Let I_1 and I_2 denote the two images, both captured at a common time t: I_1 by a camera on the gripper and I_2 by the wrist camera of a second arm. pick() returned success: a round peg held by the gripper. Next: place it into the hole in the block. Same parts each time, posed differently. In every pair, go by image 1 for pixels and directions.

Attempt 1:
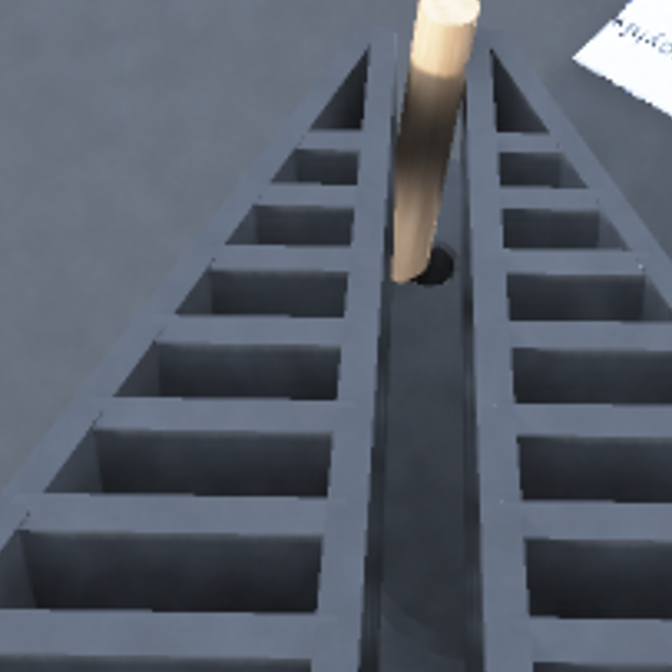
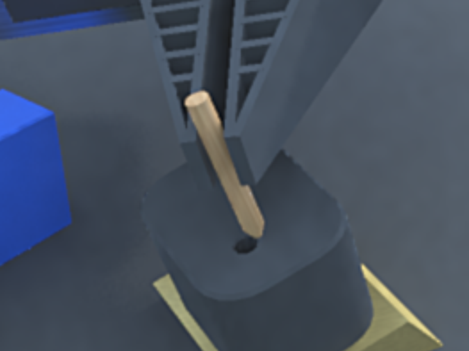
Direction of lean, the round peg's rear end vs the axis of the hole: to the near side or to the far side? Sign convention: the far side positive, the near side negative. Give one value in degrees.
-5
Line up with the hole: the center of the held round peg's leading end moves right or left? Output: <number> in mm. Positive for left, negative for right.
-3
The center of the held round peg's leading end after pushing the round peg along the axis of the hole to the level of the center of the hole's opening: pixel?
(400, 276)

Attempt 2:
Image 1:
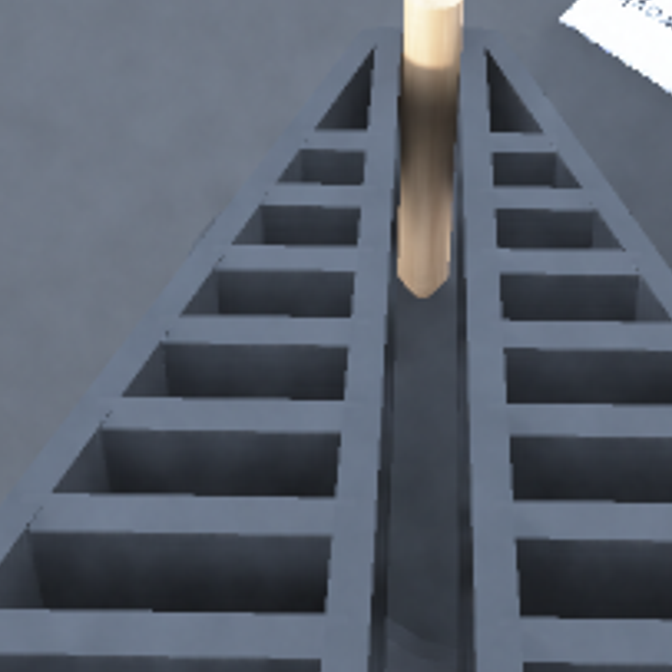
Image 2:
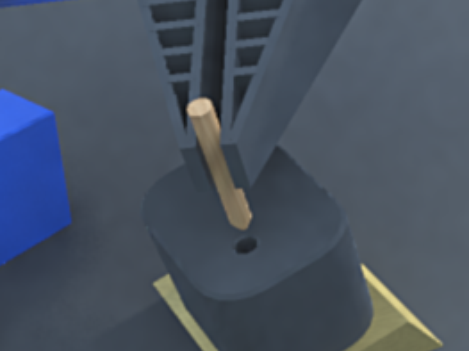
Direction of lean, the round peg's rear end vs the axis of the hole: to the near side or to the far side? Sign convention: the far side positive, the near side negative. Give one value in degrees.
+5
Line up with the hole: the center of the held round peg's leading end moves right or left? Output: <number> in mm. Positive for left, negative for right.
+1
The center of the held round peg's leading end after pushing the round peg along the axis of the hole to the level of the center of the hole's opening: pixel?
(421, 293)

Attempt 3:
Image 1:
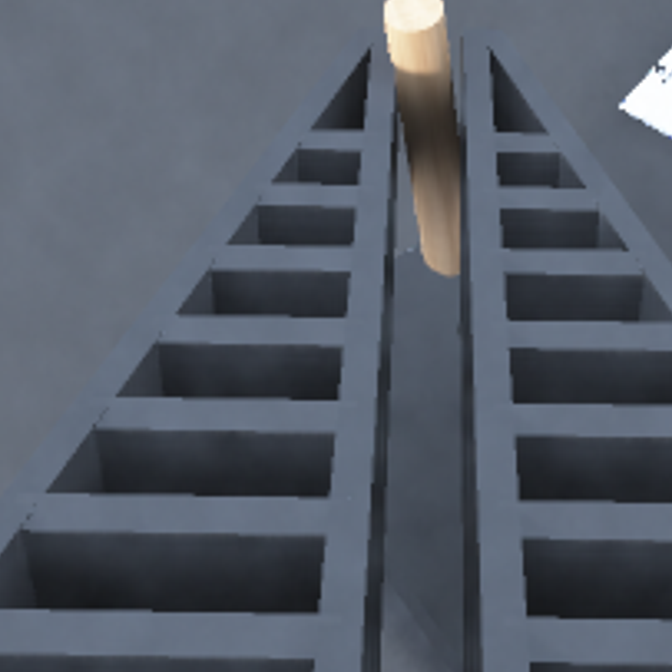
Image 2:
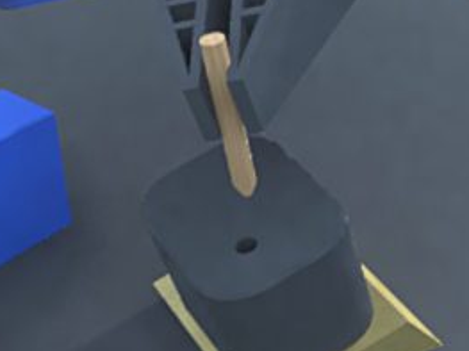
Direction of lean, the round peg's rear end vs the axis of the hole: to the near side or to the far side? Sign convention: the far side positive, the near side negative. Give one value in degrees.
-7
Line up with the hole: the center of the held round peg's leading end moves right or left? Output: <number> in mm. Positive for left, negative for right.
-4
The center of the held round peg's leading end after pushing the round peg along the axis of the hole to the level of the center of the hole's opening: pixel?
(451, 349)

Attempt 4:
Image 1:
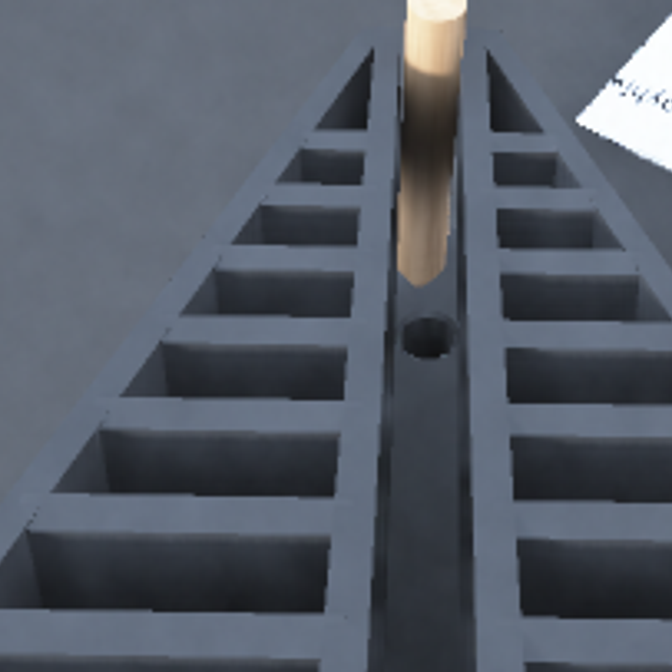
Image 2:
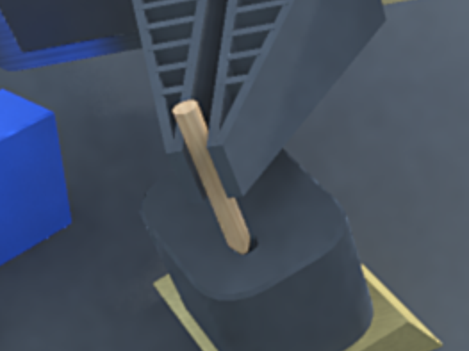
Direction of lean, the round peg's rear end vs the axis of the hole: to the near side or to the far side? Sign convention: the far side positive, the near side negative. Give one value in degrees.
-8
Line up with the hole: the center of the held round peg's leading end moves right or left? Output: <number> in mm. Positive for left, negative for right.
-1
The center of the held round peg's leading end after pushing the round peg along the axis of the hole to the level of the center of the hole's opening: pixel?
(418, 297)
